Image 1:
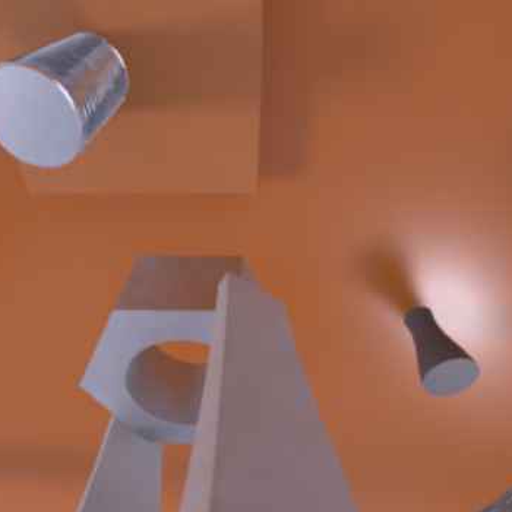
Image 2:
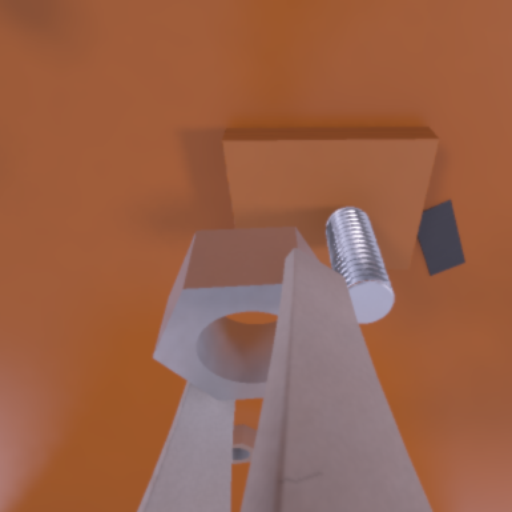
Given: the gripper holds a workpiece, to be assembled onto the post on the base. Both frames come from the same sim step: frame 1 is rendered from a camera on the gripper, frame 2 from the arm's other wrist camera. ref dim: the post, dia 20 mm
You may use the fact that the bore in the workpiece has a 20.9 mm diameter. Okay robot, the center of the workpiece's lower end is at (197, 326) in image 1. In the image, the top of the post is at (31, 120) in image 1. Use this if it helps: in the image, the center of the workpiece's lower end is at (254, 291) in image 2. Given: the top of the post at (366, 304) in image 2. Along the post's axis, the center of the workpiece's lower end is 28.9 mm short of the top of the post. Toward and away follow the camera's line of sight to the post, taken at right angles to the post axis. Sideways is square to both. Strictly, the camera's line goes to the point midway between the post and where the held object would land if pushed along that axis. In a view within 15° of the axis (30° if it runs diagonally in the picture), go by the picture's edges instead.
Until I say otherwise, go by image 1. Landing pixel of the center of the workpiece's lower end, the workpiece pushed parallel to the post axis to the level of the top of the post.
(204, 254)

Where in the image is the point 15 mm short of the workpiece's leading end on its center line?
(188, 378)

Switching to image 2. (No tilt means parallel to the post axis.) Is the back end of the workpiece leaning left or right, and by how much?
Right, 2°

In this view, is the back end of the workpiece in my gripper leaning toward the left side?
No

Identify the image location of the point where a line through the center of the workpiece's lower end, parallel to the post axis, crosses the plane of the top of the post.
(261, 224)

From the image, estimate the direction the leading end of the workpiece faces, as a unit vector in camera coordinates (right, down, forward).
[-0.09, -0.71, 0.69]

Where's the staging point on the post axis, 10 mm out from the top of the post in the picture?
(371, 325)

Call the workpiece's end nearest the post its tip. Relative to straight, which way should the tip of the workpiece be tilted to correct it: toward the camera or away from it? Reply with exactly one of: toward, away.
away

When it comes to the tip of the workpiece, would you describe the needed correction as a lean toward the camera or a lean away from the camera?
Away

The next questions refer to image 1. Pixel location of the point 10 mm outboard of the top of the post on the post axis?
(11, 134)

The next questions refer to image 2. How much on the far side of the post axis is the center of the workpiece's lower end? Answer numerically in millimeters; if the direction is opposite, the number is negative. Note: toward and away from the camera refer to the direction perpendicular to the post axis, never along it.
-34.2

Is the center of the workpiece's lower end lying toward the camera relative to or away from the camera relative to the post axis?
toward

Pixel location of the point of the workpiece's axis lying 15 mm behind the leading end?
(253, 343)

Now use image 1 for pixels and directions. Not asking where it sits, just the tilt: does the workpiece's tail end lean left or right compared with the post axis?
left

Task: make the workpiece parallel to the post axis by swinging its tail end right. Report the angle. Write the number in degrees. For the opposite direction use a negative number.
3

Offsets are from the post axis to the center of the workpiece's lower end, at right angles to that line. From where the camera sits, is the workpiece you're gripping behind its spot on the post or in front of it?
Behind
